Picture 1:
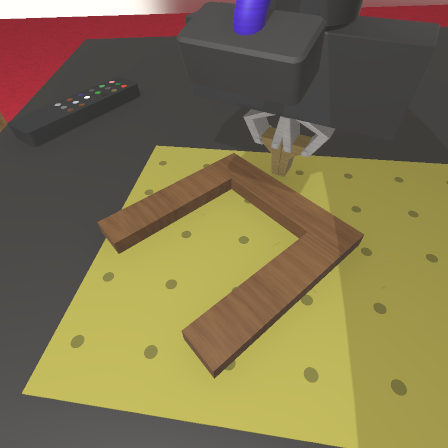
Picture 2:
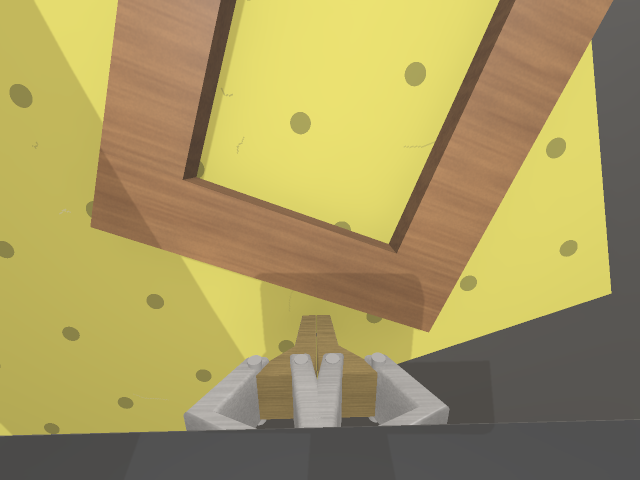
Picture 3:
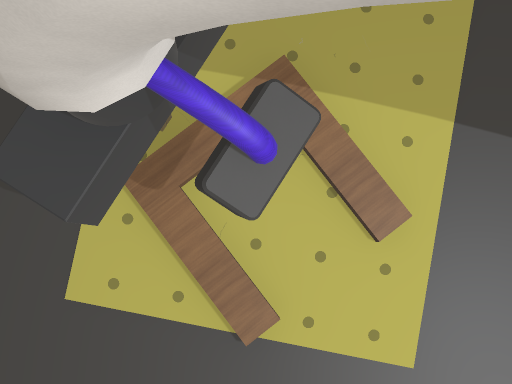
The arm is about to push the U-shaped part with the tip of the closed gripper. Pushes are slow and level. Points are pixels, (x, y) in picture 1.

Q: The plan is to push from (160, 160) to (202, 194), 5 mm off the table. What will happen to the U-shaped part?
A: It slides along with almost no turn.
